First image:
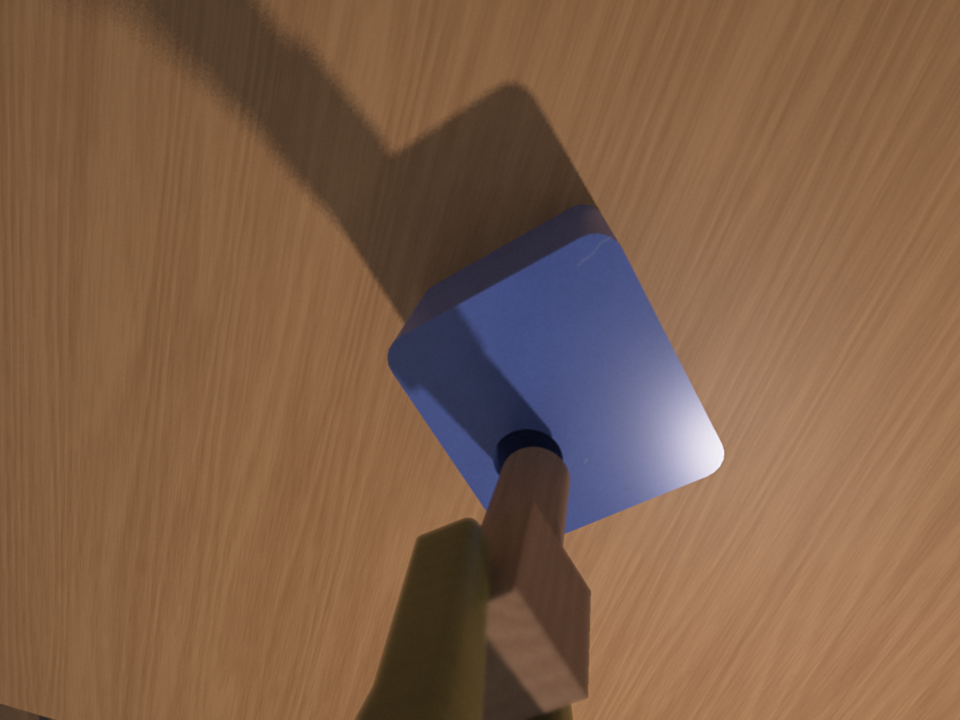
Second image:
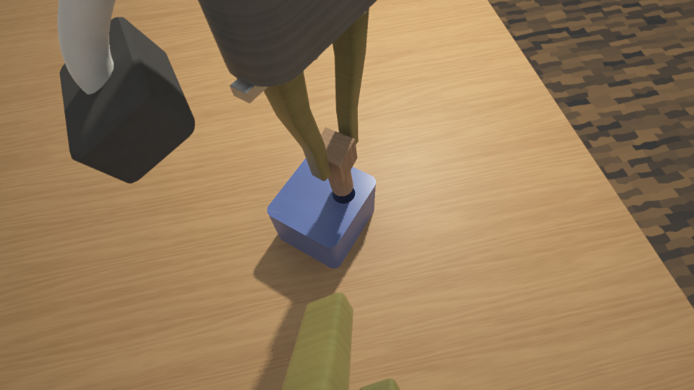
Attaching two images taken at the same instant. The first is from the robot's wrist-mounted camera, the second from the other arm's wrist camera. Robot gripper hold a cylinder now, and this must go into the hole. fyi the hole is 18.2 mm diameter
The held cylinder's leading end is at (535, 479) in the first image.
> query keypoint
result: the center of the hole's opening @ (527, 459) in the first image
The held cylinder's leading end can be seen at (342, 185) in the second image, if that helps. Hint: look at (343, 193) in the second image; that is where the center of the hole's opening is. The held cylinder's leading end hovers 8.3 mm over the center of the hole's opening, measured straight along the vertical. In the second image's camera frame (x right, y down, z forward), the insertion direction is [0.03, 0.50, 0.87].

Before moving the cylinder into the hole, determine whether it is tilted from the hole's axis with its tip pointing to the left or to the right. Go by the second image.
Right

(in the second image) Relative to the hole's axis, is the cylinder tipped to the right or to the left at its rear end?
Left

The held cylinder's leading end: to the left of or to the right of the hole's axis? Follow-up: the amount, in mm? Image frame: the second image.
0.6 mm left

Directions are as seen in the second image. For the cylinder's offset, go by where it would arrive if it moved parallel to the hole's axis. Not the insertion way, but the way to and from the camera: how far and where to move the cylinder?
1.9 mm closer to the camera

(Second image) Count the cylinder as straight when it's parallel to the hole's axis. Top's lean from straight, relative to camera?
8° toward the camera.

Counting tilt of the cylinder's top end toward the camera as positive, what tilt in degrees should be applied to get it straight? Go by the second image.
-8°

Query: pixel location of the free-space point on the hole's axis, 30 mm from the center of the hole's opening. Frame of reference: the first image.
(524, 534)

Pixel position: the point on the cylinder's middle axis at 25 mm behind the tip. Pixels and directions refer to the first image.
(522, 533)

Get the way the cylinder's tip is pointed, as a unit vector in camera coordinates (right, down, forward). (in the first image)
[0.19, -0.26, 0.95]

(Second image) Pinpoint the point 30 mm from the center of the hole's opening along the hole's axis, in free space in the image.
(341, 172)

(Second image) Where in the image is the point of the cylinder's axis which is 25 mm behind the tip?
(338, 171)

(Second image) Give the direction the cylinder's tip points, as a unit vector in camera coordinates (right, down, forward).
[0.09, 0.36, 0.93]

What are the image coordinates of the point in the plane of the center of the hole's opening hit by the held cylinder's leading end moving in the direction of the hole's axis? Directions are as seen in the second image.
(342, 191)

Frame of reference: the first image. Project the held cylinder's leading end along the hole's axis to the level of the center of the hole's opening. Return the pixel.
(535, 461)

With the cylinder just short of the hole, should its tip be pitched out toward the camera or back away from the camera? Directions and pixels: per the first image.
Out toward the camera

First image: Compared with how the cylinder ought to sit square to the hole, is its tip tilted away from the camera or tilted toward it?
Away from the camera

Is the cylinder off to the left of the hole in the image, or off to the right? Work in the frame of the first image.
It's off to the right.
